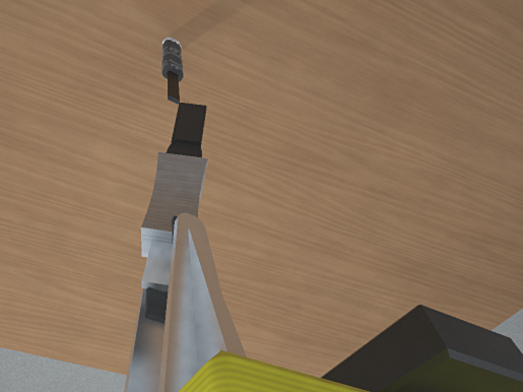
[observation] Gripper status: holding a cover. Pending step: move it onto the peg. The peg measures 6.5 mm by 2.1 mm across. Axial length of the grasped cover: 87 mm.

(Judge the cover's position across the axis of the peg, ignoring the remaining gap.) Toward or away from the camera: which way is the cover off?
Toward the camera
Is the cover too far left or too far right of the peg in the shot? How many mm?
Right, 8 mm
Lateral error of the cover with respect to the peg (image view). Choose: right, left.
Right
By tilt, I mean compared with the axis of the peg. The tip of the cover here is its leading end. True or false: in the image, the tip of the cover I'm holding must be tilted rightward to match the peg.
False
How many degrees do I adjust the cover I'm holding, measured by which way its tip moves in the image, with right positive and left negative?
-10°
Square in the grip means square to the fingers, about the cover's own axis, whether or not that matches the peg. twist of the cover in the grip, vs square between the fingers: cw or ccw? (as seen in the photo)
ccw
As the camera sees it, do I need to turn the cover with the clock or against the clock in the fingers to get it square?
with
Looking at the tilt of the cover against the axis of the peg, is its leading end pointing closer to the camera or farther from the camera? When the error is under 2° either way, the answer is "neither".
closer
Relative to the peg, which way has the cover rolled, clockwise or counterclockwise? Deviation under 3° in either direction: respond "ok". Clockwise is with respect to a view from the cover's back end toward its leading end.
counterclockwise
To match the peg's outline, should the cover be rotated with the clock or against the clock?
with
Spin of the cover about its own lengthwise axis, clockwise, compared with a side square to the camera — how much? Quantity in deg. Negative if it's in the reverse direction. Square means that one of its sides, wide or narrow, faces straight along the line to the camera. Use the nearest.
-3
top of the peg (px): [173, 100]
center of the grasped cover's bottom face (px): [192, 110]
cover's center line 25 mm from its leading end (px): [185, 150]
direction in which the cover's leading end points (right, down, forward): [0.16, -0.82, 0.55]
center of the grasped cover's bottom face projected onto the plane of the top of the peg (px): [189, 91]
